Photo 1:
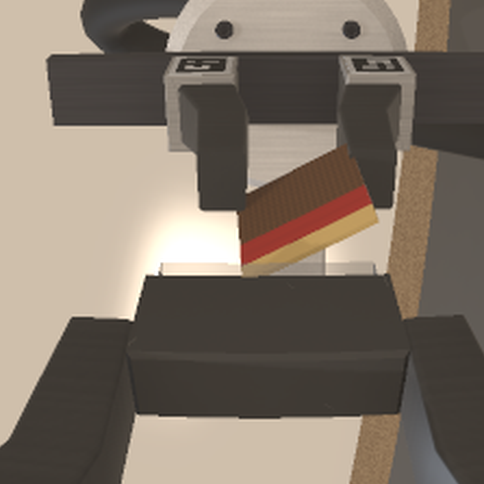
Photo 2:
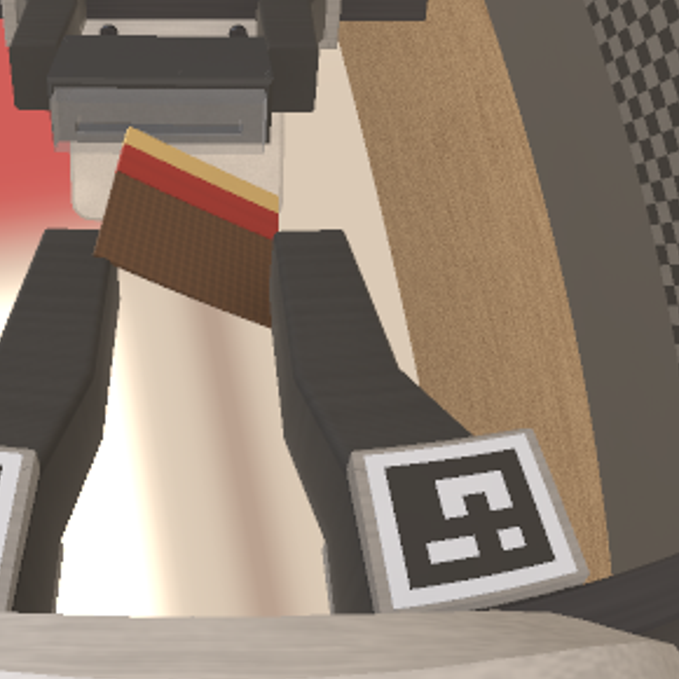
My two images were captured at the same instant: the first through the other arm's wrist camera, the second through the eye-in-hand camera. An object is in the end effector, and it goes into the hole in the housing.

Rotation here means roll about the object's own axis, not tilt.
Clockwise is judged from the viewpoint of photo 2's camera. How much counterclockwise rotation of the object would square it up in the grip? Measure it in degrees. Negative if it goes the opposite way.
28
